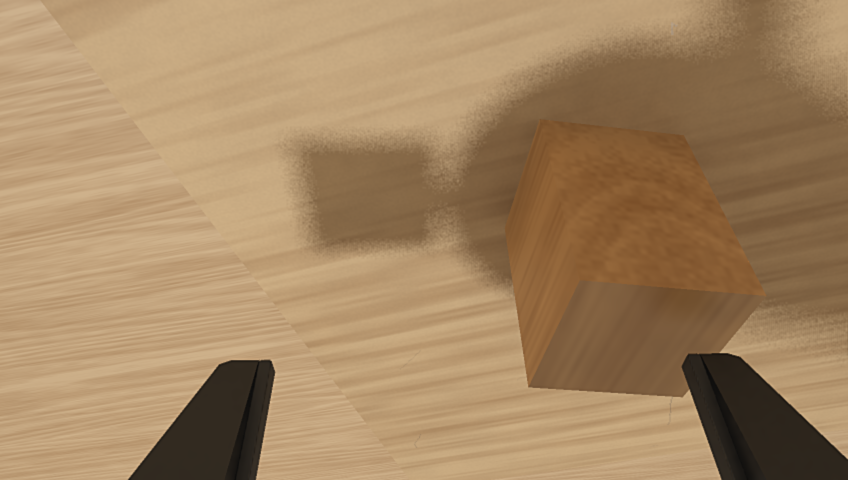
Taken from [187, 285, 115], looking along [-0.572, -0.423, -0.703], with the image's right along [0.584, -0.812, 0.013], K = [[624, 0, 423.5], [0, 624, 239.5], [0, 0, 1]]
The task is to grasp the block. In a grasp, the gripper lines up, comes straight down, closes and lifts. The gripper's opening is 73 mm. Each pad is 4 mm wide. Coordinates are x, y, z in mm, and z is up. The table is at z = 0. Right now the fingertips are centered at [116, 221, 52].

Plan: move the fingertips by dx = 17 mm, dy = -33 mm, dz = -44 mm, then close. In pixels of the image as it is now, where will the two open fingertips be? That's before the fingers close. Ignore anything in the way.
[462, 217] and [773, 213]

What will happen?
It's held firmly, and lifts cleanly.

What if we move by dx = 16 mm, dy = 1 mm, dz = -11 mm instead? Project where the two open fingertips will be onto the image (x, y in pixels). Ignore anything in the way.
[318, 267] and [734, 261]

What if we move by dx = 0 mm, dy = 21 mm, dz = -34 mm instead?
[204, 188] and [565, 183]

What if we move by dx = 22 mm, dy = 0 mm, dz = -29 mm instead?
[350, 183] and [733, 178]

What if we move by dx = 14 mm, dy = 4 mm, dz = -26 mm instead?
[306, 210] and [686, 205]

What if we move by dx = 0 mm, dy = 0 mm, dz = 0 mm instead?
[273, 365] and [681, 359]

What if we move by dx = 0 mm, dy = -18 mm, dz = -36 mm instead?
[369, 258] and [686, 253]

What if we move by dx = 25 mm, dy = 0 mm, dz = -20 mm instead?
[353, 204] and [763, 199]
